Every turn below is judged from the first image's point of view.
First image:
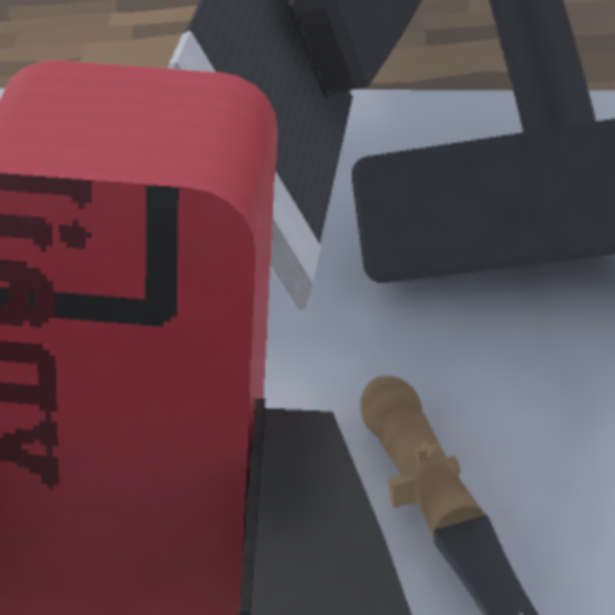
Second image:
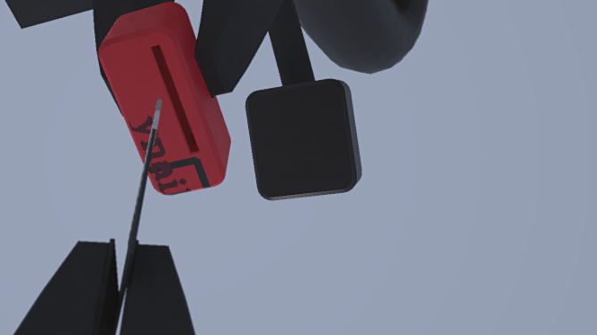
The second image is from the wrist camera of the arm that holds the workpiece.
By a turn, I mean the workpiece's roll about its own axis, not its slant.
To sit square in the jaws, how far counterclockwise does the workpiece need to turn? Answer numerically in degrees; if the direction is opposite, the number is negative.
-11
